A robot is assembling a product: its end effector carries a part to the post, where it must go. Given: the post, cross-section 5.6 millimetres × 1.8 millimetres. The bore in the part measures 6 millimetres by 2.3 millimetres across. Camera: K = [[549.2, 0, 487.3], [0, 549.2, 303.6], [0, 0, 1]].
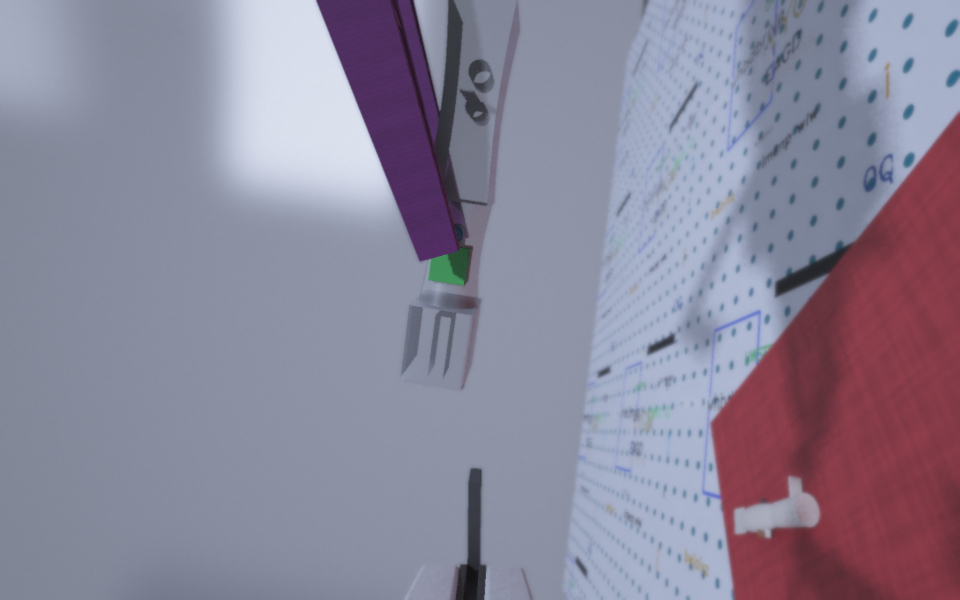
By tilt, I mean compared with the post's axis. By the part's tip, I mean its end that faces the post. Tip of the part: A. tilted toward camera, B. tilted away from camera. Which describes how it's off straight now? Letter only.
B

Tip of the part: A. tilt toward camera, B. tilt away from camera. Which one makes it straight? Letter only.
A

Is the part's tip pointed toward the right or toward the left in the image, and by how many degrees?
Toward the left, 7.3°

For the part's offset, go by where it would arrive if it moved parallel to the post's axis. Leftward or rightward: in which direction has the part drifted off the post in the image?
Leftward

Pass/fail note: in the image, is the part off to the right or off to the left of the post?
Off to the left

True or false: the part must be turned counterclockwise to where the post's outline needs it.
True

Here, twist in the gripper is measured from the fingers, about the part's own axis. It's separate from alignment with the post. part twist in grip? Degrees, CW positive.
+3.0°

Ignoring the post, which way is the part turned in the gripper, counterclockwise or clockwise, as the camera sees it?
It's turned clockwise in the gripper.

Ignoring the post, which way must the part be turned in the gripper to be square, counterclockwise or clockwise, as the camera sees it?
It must be turned counterclockwise in the gripper.
